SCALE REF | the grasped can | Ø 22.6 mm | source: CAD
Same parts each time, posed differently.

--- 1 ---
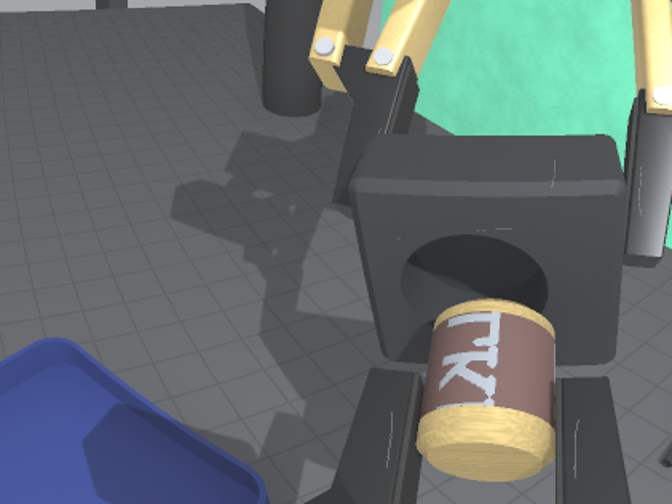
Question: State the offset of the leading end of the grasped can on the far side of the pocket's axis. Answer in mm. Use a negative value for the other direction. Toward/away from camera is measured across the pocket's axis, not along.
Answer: 5.2
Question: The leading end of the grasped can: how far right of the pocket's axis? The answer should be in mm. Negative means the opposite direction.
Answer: 4.6
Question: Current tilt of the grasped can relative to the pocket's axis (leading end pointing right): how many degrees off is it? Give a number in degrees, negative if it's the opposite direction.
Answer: 0.2
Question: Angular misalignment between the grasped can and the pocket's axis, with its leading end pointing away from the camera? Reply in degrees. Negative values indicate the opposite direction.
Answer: -9.8
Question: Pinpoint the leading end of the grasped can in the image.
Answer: [495, 326]
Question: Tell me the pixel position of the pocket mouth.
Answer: [473, 290]
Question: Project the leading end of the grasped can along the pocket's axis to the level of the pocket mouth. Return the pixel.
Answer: [496, 311]

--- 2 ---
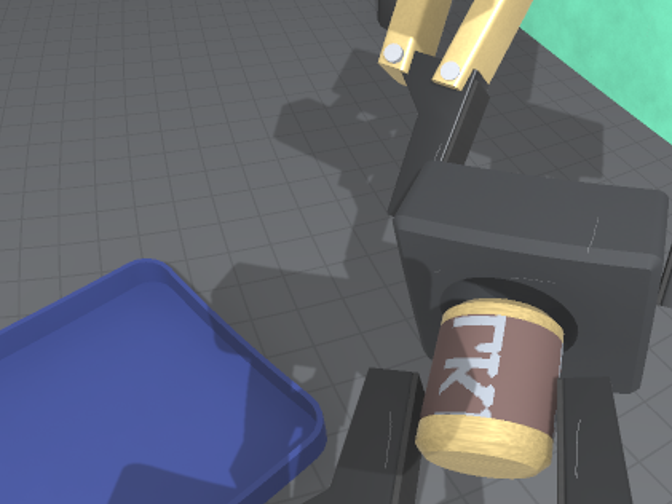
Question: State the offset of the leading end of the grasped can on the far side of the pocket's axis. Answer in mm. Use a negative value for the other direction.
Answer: -6.6
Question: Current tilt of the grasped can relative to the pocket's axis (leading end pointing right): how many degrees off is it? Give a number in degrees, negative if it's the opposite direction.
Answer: -8.1
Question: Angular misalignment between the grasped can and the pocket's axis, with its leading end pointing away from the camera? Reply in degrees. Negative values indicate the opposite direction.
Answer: -7.3
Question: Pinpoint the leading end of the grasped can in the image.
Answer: [504, 320]
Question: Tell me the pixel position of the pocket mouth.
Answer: [507, 321]
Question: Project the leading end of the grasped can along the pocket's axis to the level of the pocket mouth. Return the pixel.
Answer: [509, 303]
